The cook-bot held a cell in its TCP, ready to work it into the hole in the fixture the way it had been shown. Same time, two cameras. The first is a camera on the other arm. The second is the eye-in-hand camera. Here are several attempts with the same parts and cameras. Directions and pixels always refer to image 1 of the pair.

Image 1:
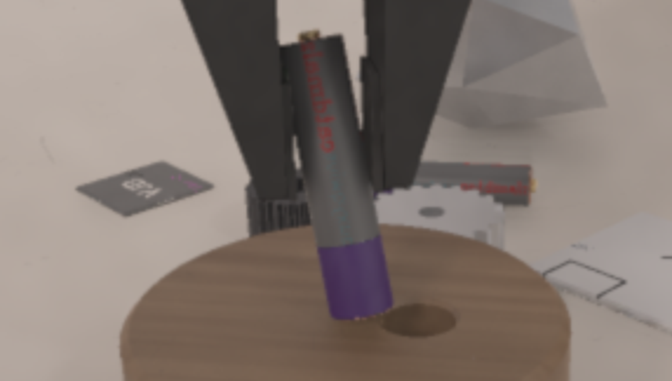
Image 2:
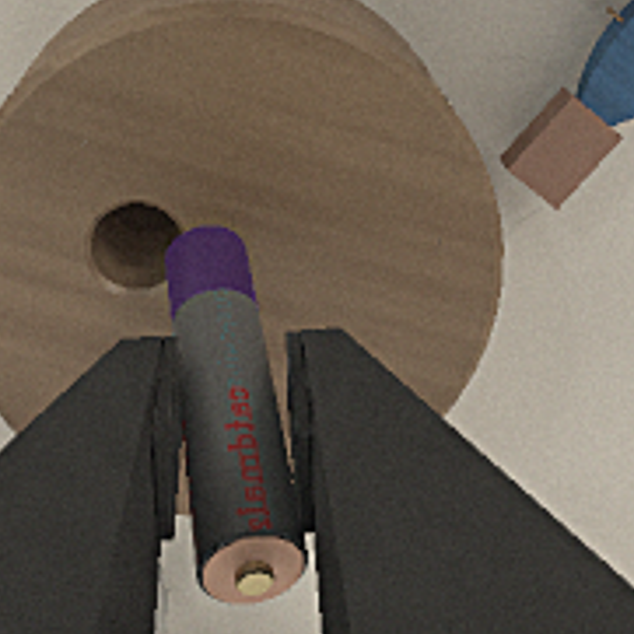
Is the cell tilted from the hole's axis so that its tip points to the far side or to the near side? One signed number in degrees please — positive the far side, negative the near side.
-14.6

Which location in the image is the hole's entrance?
(418, 316)

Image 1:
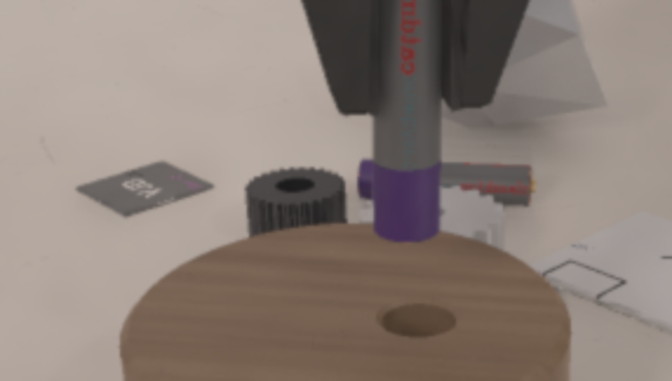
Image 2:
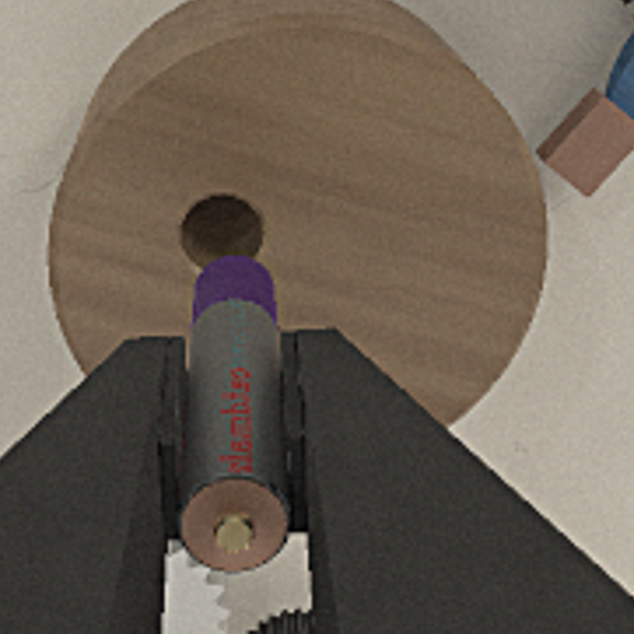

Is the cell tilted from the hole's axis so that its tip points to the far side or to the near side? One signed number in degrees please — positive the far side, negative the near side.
-0.9

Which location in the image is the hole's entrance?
(418, 316)

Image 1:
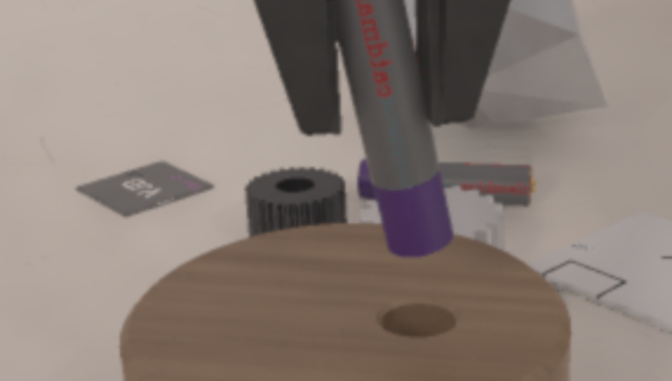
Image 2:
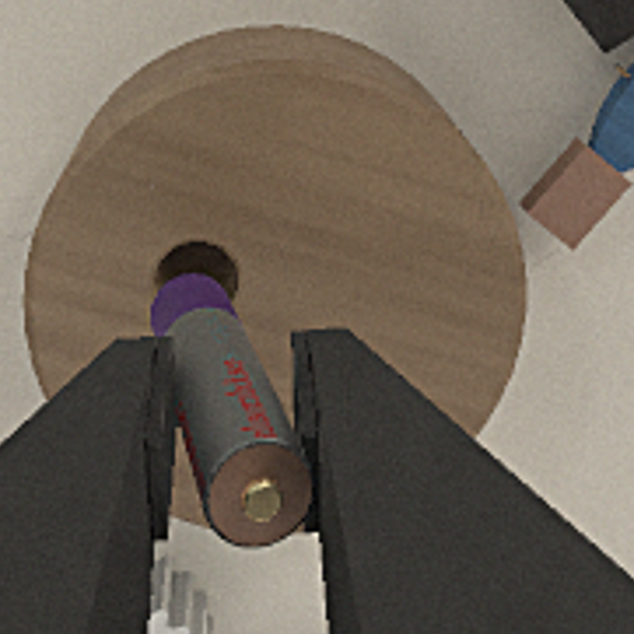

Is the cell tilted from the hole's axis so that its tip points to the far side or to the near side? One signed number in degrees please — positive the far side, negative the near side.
4.4

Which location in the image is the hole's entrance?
(418, 316)

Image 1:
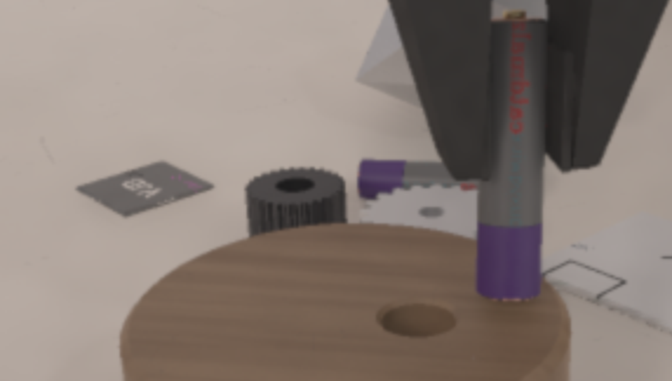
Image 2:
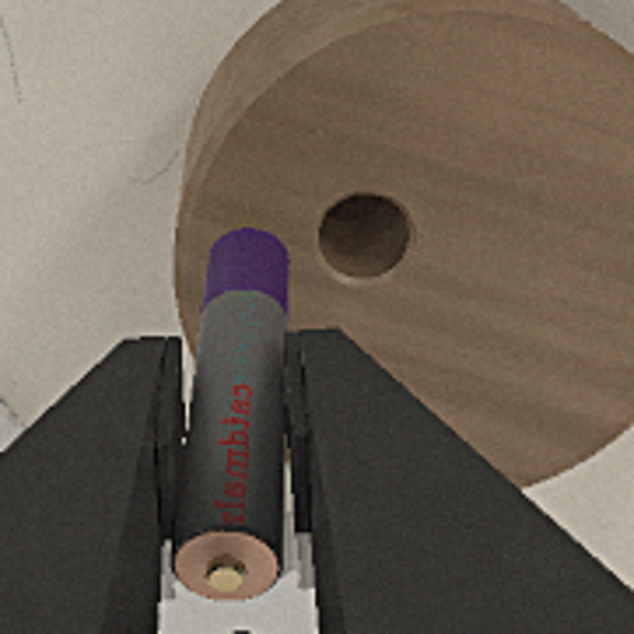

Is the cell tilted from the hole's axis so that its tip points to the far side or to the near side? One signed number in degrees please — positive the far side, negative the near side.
-13.1

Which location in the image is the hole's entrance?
(418, 316)

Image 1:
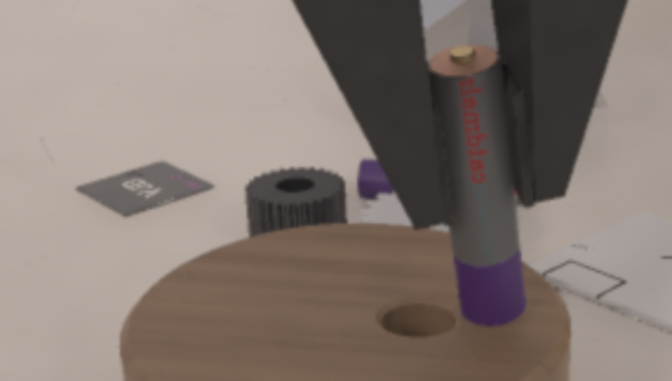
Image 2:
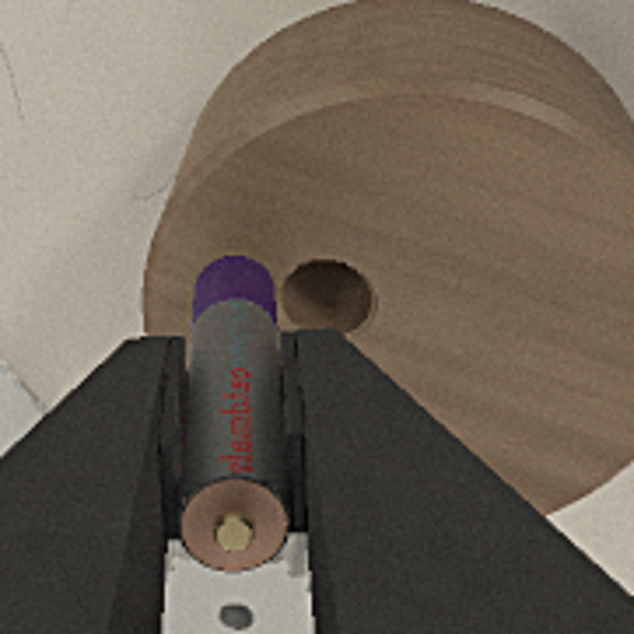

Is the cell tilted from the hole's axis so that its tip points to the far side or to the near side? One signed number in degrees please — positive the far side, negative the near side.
9.6

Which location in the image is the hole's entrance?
(418, 316)

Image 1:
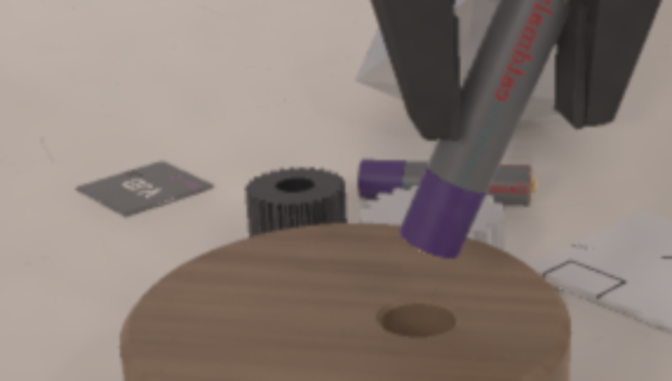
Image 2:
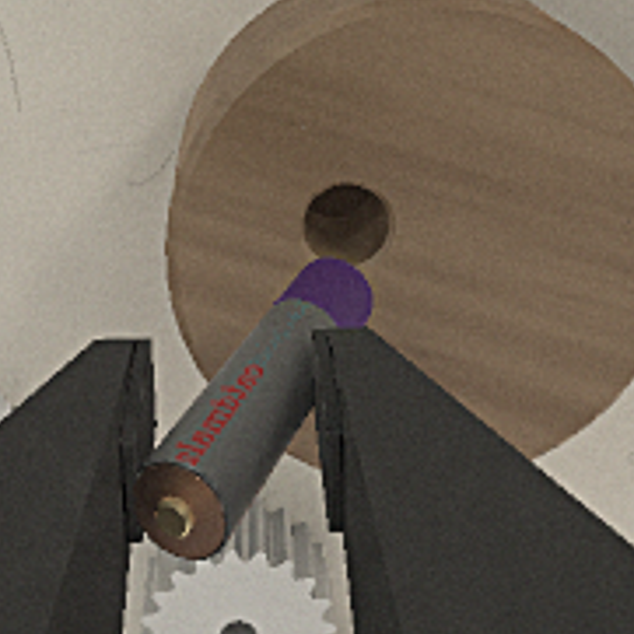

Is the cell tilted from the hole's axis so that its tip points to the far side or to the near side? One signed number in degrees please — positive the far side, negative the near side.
-6.5

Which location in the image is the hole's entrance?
(418, 316)
